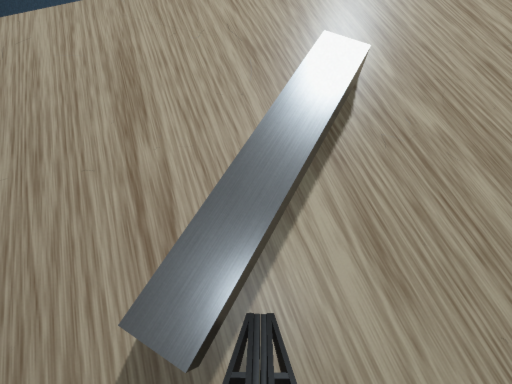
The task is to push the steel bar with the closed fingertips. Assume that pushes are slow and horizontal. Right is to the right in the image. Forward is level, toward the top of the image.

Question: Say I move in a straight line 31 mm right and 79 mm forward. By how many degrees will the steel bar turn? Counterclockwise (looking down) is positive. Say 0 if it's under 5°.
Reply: 0

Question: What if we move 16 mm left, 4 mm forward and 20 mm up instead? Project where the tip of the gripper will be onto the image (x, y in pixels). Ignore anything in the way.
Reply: [214, 302]

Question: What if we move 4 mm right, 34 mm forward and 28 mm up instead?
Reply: [269, 214]
